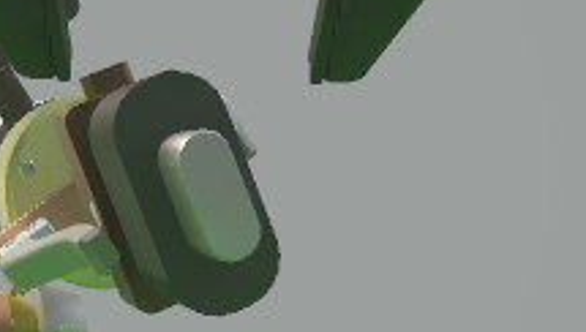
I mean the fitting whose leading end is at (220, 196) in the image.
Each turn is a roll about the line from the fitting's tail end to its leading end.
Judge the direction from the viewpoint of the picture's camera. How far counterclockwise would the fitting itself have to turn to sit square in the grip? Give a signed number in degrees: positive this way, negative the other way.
+15
